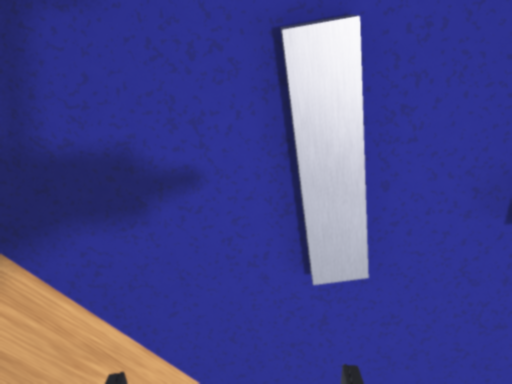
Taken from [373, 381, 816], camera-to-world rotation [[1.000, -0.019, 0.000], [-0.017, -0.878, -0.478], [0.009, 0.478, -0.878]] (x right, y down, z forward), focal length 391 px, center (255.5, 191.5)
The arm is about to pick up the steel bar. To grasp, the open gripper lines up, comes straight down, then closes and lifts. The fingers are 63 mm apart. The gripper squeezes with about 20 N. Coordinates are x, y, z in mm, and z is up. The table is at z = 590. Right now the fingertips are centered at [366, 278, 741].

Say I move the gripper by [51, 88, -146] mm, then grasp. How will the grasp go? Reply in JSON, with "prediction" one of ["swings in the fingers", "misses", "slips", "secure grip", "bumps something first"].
{"prediction": "slips"}

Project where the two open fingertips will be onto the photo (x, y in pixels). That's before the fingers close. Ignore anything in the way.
[275, 12] and [398, 7]

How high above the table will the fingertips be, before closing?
4 mm

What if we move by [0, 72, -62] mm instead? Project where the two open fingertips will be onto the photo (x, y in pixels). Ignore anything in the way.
[141, 84] and [323, 76]

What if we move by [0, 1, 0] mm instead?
[127, 378] and [341, 371]

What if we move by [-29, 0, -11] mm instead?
[46, 349] and [242, 342]
